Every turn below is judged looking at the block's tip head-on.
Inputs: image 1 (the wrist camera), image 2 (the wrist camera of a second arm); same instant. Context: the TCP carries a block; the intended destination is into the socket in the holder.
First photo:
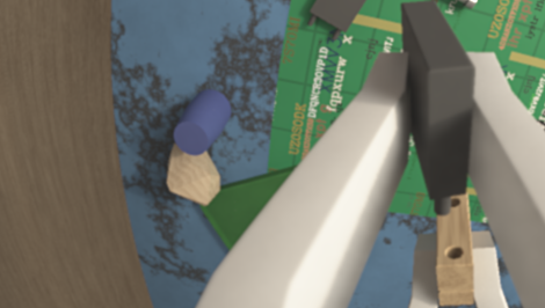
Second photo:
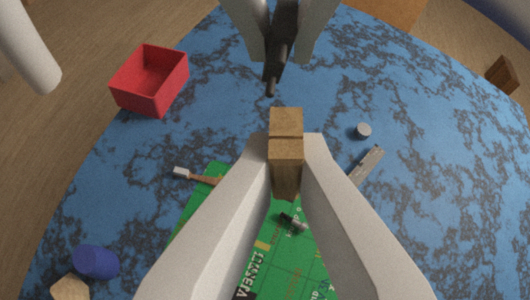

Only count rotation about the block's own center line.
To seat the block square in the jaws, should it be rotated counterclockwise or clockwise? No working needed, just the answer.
Counterclockwise
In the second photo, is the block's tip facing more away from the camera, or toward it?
Toward
